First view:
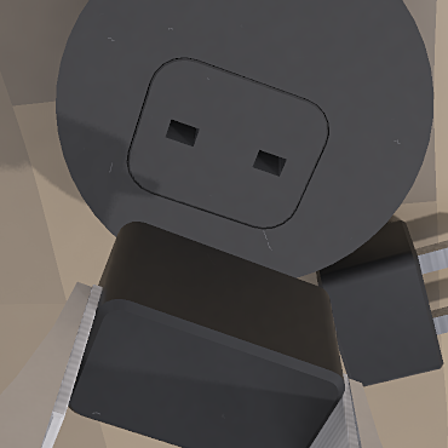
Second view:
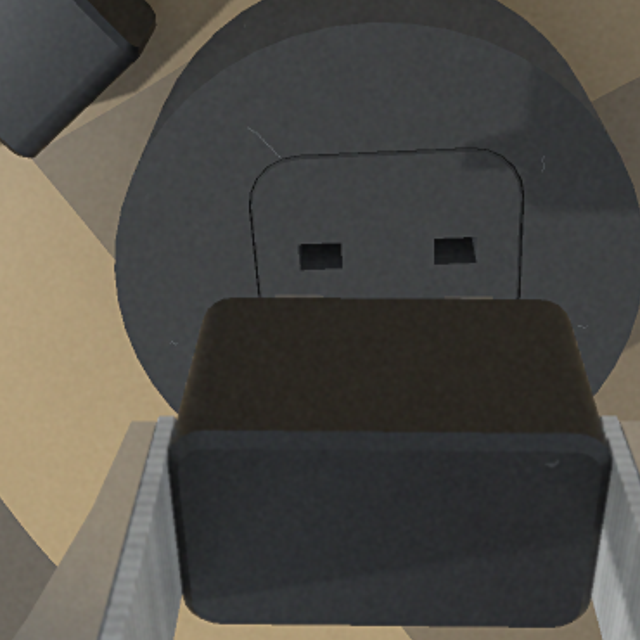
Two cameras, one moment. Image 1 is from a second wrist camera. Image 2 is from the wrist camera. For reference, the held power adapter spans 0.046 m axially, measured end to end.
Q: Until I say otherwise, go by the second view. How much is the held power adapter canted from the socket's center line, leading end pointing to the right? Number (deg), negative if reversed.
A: 1
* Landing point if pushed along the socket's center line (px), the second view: (378,199)
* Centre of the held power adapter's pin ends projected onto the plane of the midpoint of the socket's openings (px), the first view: (217,185)
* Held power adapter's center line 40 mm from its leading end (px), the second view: (386,501)
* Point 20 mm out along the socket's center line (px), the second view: (391,314)
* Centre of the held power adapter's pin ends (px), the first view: (211,255)
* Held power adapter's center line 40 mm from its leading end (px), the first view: (204,374)
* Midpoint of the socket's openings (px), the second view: (387,253)
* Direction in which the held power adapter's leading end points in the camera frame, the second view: [0.01, -0.54, 0.84]
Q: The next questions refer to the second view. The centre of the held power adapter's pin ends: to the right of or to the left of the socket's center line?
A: Left
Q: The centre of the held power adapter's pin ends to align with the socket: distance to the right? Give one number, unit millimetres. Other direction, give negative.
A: 1.1
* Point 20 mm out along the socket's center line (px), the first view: (223,183)
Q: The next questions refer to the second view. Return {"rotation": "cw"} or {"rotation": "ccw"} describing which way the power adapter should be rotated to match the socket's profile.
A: {"rotation": "ccw"}
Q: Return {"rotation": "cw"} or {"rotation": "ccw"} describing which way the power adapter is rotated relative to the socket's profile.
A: {"rotation": "cw"}
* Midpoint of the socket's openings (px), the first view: (226,148)
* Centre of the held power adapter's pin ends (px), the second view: (383,307)
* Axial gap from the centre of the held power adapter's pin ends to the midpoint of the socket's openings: 35.0 mm
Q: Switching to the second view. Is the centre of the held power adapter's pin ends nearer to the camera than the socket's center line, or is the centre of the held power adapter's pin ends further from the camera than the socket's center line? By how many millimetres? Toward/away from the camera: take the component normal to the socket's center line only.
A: Nearer, 9.7 mm
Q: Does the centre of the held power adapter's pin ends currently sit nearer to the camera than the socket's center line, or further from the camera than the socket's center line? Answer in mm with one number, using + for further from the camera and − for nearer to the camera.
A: -9.7
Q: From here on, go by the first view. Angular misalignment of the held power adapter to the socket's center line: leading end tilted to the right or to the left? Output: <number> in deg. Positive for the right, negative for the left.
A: -1
